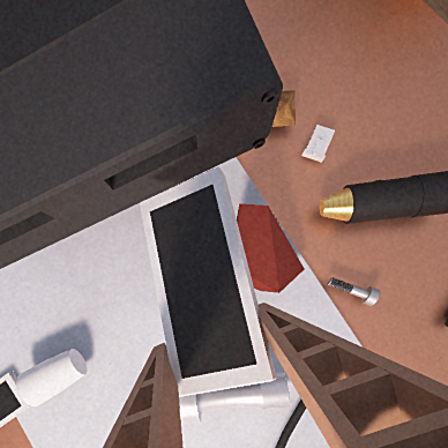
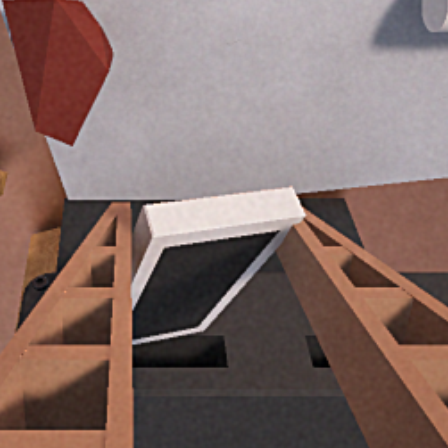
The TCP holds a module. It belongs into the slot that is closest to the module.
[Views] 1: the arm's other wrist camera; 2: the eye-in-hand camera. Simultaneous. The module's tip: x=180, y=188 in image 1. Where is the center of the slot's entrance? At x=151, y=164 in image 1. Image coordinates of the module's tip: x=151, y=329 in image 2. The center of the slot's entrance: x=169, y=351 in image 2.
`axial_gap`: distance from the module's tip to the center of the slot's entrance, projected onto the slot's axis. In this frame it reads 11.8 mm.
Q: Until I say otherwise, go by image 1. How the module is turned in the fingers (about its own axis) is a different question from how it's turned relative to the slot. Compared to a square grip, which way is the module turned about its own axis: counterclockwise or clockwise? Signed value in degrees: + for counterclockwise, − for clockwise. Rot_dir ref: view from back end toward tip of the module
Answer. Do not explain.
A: +14
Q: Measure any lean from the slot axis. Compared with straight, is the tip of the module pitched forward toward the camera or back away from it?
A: The tip is pitched back away from the camera.
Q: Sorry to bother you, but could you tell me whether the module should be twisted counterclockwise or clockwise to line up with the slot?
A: Clockwise
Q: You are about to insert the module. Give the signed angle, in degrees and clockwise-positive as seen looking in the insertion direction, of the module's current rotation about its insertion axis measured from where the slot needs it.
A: -15°
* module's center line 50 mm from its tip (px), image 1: x=213, y=335
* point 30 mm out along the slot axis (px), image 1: x=186, y=245
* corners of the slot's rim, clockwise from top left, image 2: x=113, y=335, x=223, y=335, x=228, y=368, x=112, y=368
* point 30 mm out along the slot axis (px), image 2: x=176, y=294
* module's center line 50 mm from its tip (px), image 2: x=201, y=249
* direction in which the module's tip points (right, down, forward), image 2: [-0.17, 0.56, 0.81]
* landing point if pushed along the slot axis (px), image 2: x=150, y=350
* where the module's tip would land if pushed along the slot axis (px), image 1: x=167, y=157
